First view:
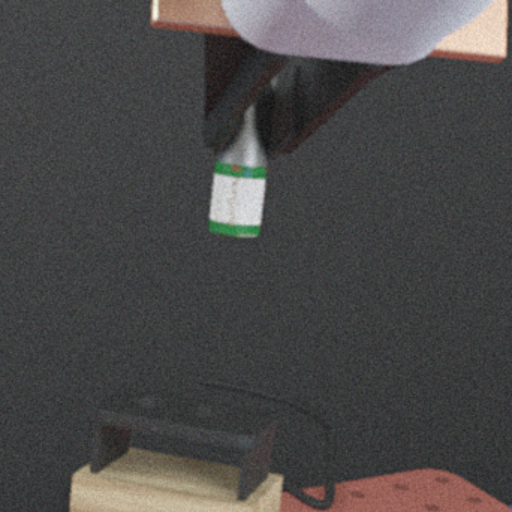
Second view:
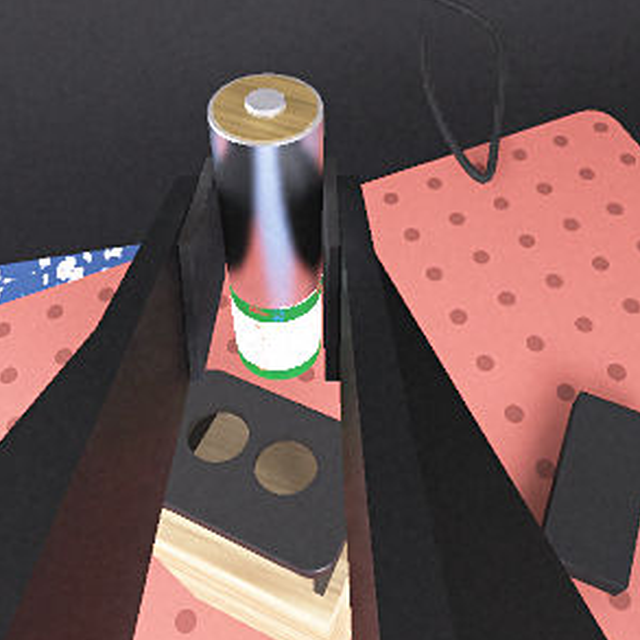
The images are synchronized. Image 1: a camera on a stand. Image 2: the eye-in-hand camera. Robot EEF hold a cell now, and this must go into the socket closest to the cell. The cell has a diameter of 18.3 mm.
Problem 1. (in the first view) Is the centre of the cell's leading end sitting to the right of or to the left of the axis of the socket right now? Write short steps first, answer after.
Tip at (233, 233), socket at (209, 412)
Gap along the axis ≈ 69.2 mm
Pushed straight in, it lands at (212, 416)
Its miss has a component of 3.6 px right
Scale that way ≈ 2.65 px/mm
Offset = 3.6 / 2.65 = 1.4 mm
So: right
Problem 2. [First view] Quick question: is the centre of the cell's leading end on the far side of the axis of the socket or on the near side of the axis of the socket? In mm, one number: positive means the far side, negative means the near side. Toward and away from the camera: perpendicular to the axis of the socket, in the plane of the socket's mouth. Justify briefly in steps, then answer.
The first view: tip at (233, 233), socket at (209, 412)
The second view: tip at (279, 345), socket at (285, 463)
Let g be the gap along the axis, d the offset away from the first view's camera, and s the offset to the right in the first view
s ≈ 1.4 mm
In the first view it looks 65.9 mm out along the axis: 0.97 g + 0.24 d = 65.9
In the second view it looks 24.7 mm out along the axis: 0.43 g + 0.87 d - 0.24 s = 24.7
Solving: g = 69.3 mm, d = -5.5 mm
So: -5.5
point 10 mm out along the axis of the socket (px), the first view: (212, 387)
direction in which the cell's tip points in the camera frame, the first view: [-0.10, 0.96, 0.26]
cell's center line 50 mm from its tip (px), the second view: (269, 177)
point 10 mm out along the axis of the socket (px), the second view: (284, 447)
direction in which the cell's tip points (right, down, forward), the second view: [0.00, 0.69, 0.73]
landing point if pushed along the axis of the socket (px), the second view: (286, 480)
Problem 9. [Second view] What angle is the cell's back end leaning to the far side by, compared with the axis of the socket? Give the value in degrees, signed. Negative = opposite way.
0
